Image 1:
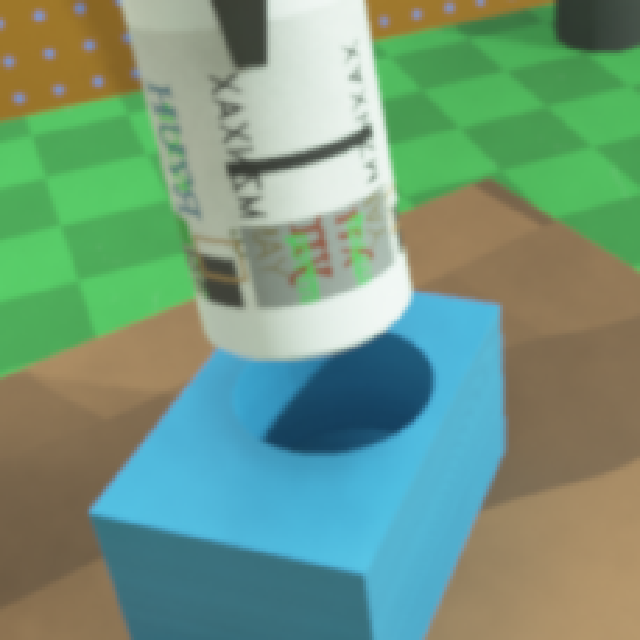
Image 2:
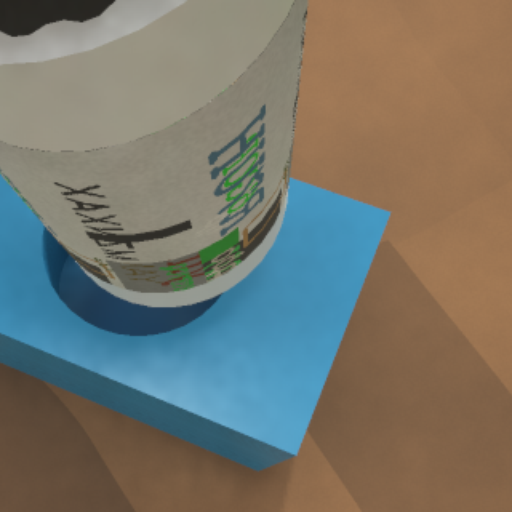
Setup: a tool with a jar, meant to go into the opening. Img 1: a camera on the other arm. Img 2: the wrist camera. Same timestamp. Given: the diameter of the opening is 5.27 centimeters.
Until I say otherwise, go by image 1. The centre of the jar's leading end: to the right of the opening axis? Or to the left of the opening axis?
Left

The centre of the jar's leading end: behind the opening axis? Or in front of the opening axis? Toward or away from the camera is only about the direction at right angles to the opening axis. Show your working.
Image 1: leading end at [309, 313], opening at [334, 385]
Image 2: leading end at [171, 201], opening at [139, 241]
Let g be the gap along the axis, d the offset away from image 1's camera, and s the offset to the right in image 1
s ≈ -3.6 mm
In image 1 it looks 18.0 mm out along the axis: 0.78 g + 0.63 d = 18.0
In image 2 it looks 7.2 mm across the axis (right is positive): -1.0 d - 0.09 s = 7.2
Solving: g = 28.6 mm, d = -6.9 mm
Answer: In front

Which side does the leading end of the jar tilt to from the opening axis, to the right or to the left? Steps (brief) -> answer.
Leading end at [309, 313]
50 mm back along its center line: [268, 115]
If it were straight, that would be at [281, 128]
The difference has a component of 11.2 px to the left
At about 4.6 px/mm, that's 11.2 / 4.6 = 2.4 mm
Its upper end leans asin(2.4 / 50) = 3° that way, so its leading end points to the right
Answer: Right

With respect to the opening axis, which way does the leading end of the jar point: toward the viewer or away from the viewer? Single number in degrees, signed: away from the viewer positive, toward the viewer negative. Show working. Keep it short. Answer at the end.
Leading end at [309, 313]
50 mm back along its center line: [268, 115]
If it were straight, that would be at [281, 128]
The difference has a component of 17.8 px away from the viewer
At about 2.05 px/mm, that's 17.8 / 2.05 = 8.7 mm
Its upper end leans asin(8.7 / 50) = 10° that way, so its leading end points toward the viewer
Answer: -10

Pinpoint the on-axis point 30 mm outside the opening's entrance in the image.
[321, 291]

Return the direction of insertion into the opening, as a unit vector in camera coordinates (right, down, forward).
[0.04, 0.80, 0.59]

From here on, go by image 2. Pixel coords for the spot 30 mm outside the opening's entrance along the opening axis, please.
[139, 187]

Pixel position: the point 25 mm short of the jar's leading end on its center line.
[154, 149]

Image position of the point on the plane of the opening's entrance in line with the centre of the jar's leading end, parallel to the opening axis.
[166, 250]

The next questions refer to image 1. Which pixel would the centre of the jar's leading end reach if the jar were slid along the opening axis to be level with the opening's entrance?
[323, 404]

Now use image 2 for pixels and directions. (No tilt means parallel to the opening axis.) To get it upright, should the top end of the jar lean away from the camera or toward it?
away

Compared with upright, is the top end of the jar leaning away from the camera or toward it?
toward
